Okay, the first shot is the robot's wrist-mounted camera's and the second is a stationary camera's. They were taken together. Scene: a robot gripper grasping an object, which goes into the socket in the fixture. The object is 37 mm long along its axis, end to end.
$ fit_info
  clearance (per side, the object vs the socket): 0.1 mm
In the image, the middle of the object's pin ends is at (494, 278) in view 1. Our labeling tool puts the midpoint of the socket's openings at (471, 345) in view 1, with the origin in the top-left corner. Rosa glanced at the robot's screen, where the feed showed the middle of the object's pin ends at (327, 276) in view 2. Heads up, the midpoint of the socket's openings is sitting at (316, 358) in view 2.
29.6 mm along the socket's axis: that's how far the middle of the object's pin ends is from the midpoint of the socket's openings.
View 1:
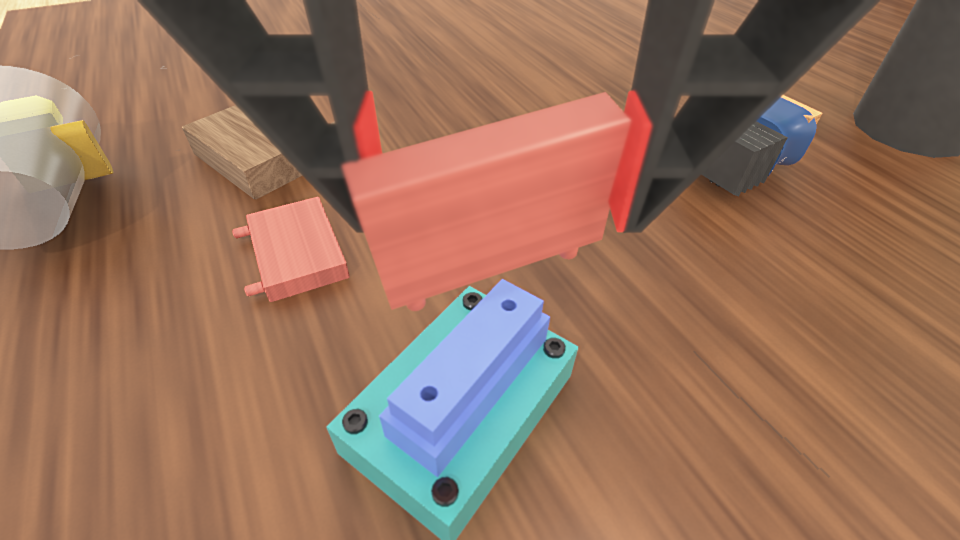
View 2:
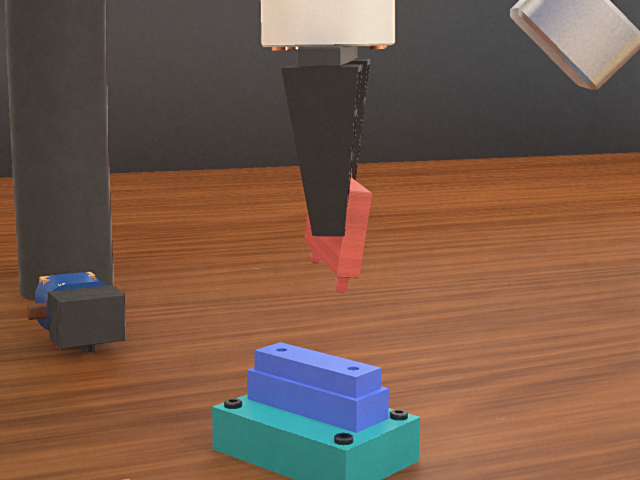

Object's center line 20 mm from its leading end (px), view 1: (492, 215)
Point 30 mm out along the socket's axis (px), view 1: (472, 264)
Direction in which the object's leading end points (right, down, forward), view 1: [0.04, 0.58, 0.81]
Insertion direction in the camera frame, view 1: [-0.02, 0.69, 0.72]
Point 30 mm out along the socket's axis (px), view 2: (316, 278)
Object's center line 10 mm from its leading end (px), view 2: (331, 250)
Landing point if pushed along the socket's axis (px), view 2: (326, 355)
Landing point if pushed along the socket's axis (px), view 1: (489, 357)

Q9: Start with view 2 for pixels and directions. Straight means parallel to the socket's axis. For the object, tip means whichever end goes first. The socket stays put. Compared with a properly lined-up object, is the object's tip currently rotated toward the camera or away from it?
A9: The tip is rotated 4.0° away from the camera.

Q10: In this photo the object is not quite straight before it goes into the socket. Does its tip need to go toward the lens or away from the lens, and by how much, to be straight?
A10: Toward the lens, 4.0°

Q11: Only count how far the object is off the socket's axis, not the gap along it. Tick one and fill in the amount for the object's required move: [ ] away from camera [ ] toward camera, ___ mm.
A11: Toward camera, 4.3 mm

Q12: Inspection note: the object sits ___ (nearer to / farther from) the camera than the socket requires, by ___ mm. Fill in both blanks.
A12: Farther from, 4.3 mm

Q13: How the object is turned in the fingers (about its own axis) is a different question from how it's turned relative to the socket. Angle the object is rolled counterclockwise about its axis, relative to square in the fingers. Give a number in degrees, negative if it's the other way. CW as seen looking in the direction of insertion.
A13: 20.6

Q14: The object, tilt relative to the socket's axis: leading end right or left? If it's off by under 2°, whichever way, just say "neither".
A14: Left

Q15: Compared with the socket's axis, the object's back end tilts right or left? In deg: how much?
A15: 7.8° right

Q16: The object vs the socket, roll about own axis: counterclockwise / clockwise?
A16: Clockwise

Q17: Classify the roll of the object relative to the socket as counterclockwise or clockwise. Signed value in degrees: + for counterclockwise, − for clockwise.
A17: -33.4
